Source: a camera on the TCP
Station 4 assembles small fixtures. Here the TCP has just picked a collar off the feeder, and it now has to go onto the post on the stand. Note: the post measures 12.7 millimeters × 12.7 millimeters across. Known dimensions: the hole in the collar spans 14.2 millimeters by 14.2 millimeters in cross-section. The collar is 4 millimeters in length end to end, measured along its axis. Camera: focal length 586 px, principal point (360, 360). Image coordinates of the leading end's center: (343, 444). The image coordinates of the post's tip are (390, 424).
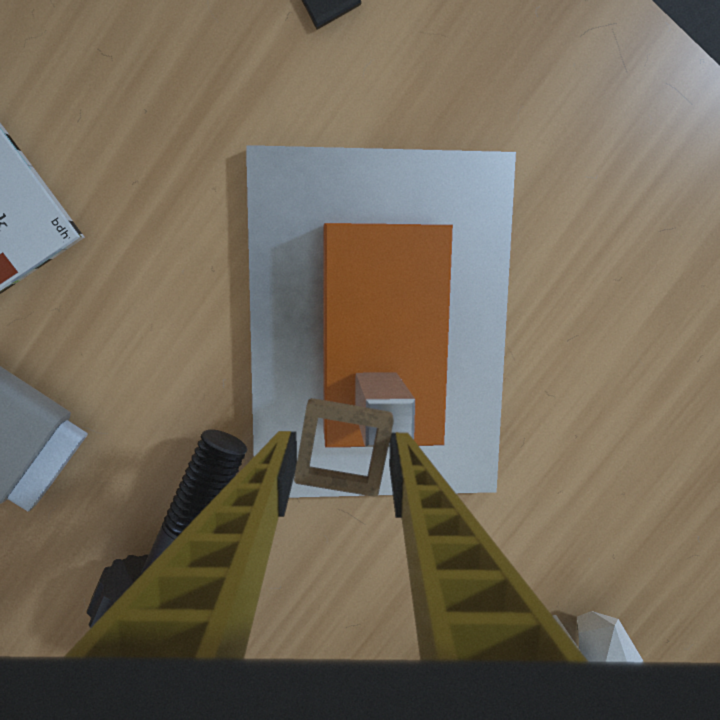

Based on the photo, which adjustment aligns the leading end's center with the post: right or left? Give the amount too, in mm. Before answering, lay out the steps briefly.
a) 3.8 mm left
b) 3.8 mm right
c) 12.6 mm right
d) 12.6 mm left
Leading end at (343, 444), post at (390, 424)
Gap along the axis ≈ 8.1 mm
Pushed straight on, it lands at (341, 433)
Its miss has a component of 49.4 px left
Scale that way ≈ 3.93 px/mm
Offset = 49.4 / 3.93 = 12.6 mm
Answer: c

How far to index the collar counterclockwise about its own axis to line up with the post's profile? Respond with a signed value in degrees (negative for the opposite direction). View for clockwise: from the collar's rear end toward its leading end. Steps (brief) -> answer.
Across its leading end, its midline runs from (301, 437) to (385, 451)
Matched to the post, that would run from (301, 443) to (386, 444)
So it's rolled about 10° clockwise
Answer: 10

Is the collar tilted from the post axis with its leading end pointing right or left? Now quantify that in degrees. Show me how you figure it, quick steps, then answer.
Leading end at (343, 444)
10 mm back along its center line: (342, 461)
If it were straight, that would be at (346, 458)
The difference has a component of 4.3 px left
At about 4.47 px/mm, that's 4.3 / 4.47 = 1.0 mm
Its rear end leans asin(1.0 / 10) = 6° that way, so its leading end points right
Answer: Right, 6°

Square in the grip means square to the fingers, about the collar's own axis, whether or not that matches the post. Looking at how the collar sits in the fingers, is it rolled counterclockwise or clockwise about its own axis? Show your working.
Across its leading end, its midline runs from (301, 437) to (385, 451)
Square in the fingers, that would run from (301, 443) to (386, 444)
So it's rolled about 10° clockwise
Answer: Clockwise
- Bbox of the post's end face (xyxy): [369, 403, 412, 445]
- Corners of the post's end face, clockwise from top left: (369, 403), (412, 403), (411, 444), (369, 445)
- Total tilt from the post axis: 6°
